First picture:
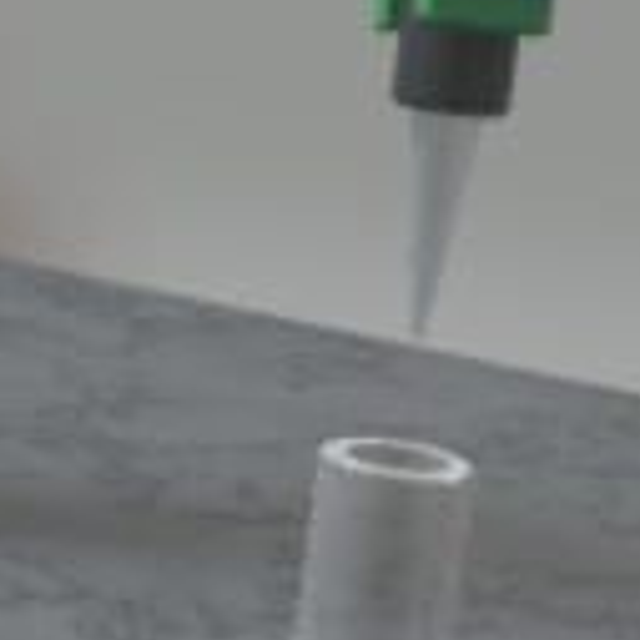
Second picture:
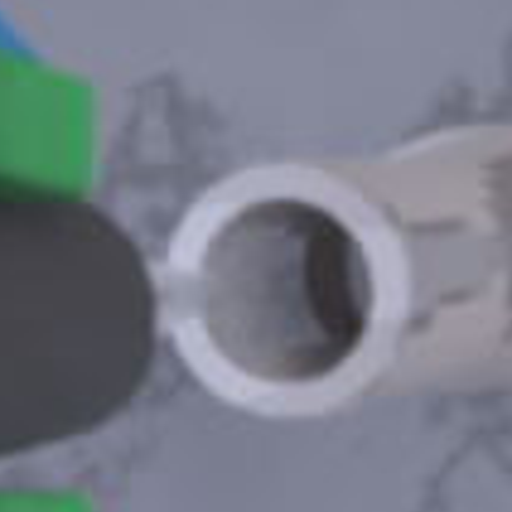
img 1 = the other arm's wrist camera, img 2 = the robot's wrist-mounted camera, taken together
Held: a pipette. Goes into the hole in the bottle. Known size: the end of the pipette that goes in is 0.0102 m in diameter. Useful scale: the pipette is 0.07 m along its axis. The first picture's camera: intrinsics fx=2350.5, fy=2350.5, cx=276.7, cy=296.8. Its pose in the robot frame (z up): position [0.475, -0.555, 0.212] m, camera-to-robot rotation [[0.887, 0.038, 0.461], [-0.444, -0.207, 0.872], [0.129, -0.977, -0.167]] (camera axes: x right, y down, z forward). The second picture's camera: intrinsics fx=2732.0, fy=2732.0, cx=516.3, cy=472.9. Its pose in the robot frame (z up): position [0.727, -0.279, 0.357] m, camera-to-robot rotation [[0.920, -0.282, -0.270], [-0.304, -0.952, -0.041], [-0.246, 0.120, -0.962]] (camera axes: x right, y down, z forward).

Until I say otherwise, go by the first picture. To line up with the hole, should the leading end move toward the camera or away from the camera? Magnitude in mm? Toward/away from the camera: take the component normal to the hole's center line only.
1 mm toward
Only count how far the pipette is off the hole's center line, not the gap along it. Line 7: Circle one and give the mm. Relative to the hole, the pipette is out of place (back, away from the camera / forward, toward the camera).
Back, away from the camera, 1 mm
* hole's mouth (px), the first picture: (397, 457)
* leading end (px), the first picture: (417, 335)
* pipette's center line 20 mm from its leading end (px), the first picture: (436, 199)
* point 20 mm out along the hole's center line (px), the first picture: (416, 324)
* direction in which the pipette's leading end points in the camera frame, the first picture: [-0.13, 0.98, 0.17]
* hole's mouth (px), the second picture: (284, 291)
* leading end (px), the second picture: (216, 289)
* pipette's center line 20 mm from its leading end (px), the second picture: (119, 304)
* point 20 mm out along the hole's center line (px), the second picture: (201, 305)
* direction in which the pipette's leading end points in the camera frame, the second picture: [0.25, -0.12, 0.96]
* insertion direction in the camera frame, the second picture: [0.25, -0.12, 0.96]
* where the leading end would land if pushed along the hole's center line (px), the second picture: (290, 277)
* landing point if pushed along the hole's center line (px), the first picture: (399, 456)
